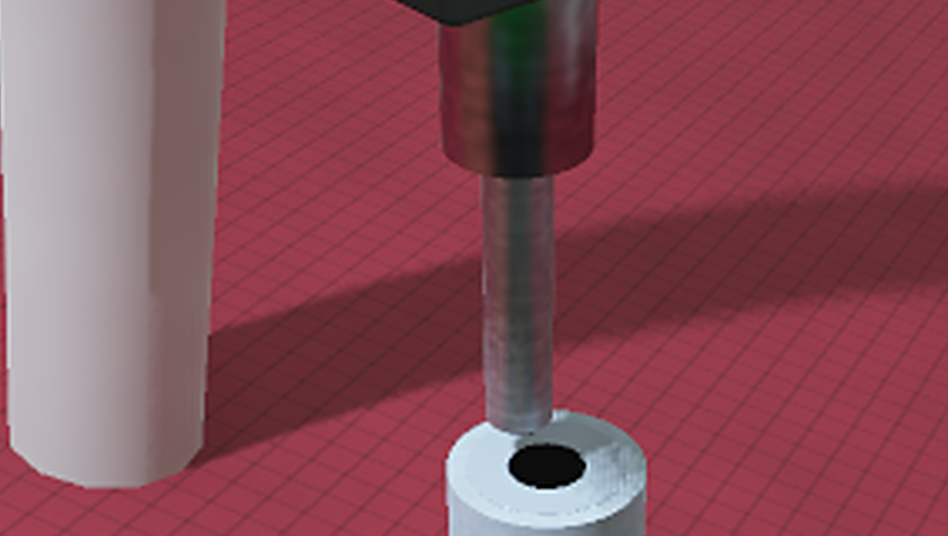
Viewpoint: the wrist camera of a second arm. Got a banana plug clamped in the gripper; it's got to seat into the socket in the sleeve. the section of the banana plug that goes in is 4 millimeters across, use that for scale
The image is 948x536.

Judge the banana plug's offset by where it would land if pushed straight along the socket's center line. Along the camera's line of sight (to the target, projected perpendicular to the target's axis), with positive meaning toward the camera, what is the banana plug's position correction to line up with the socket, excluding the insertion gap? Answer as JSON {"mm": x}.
{"mm": 0.9}
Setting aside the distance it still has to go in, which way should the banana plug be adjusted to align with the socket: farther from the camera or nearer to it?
Nearer
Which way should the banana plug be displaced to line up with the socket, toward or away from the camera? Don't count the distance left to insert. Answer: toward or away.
toward
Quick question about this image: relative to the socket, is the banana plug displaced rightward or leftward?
It's displaced leftward.
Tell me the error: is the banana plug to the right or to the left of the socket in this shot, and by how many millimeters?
To the left, 1.7 millimeters
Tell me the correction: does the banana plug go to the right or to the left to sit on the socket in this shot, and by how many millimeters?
To the right, 1.7 millimeters
